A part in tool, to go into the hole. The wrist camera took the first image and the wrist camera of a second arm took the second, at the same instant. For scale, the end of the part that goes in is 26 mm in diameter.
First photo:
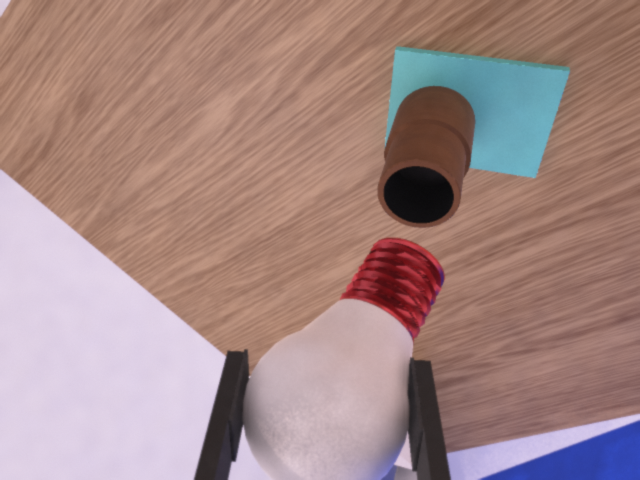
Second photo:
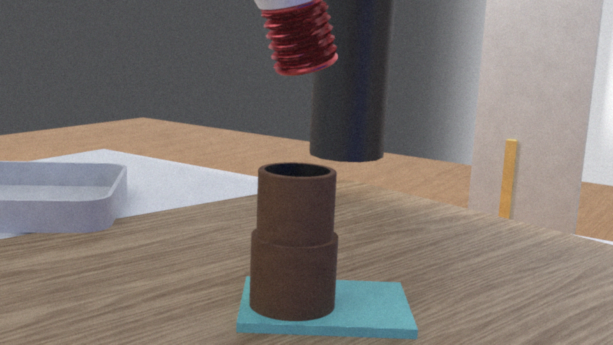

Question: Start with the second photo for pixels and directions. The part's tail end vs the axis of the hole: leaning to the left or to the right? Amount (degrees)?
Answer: 15 degrees left
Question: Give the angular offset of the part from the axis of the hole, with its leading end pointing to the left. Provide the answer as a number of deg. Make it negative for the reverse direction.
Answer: -15
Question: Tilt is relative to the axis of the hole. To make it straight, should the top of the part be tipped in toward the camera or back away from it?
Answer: It should be tipped 12 degrees back away from the camera.
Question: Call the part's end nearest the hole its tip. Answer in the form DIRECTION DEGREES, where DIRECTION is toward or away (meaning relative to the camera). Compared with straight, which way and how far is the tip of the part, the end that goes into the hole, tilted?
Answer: away 12
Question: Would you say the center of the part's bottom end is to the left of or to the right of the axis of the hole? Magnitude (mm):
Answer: 2.0 mm right
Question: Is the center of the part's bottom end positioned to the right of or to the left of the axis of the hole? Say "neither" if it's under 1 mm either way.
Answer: right
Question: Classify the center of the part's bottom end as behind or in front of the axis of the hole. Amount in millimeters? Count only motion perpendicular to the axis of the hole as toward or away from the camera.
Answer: 3.2 mm behind
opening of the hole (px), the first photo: x=418, y=195
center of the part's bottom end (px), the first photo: x=408, y=263
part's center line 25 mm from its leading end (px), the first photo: x=373, y=324
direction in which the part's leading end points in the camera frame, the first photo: [0.49, -0.71, 0.51]
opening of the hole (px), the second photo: x=297, y=169
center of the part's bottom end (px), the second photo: x=306, y=65
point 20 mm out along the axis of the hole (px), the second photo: x=299, y=119
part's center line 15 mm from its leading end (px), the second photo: x=298, y=27
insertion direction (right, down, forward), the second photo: [-0.04, 0.98, 0.21]
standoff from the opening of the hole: 41.1 mm
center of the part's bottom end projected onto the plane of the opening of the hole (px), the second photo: x=302, y=168
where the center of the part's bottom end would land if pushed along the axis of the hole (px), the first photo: x=424, y=189
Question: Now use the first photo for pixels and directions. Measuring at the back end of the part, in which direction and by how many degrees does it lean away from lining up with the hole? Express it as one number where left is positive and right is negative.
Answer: +14°
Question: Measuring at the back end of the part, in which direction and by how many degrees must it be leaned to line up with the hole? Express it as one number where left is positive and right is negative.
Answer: -14°
